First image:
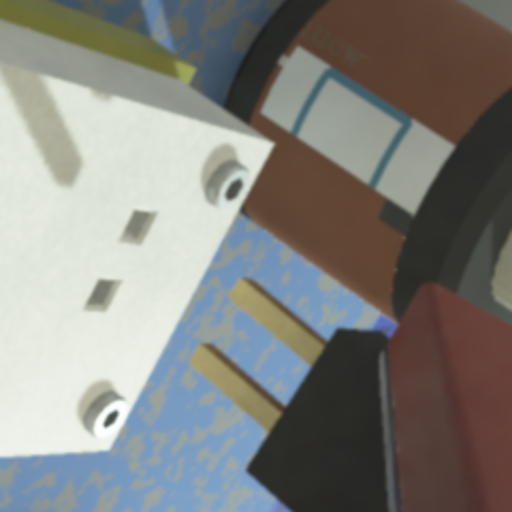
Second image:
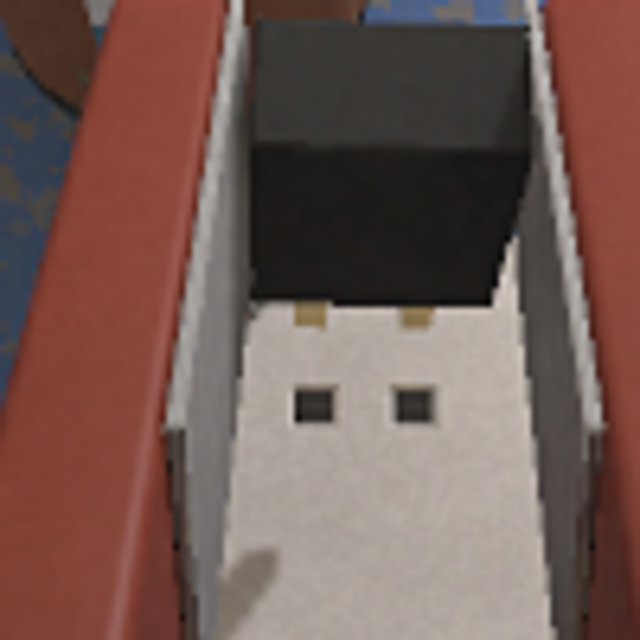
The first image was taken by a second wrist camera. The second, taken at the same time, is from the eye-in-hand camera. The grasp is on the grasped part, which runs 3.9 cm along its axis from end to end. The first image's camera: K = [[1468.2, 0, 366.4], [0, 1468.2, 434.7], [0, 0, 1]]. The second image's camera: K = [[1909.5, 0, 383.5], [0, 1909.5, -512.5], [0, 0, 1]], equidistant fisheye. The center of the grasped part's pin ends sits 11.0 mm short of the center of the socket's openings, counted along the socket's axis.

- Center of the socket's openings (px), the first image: [120, 260]
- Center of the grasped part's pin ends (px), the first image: [219, 320]
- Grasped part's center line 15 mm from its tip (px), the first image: [325, 410]
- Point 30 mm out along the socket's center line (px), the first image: [342, 427]
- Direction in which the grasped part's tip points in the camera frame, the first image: [-0.72, -0.61, 0.34]
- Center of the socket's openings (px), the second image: [363, 407]
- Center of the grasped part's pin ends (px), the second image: [362, 315]
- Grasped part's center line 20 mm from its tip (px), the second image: [376, 212]
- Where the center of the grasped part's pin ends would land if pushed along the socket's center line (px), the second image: [363, 361]
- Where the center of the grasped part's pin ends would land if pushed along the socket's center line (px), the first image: [144, 263]
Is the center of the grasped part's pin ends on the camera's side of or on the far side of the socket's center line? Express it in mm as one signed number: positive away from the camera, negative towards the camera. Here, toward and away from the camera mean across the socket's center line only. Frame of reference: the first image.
3.9
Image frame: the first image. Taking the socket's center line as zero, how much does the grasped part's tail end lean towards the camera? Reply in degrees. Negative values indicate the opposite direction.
-0.9
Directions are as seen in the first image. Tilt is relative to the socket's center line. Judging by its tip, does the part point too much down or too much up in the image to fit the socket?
up
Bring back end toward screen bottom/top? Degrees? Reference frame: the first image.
Toward screen top, 3.1°
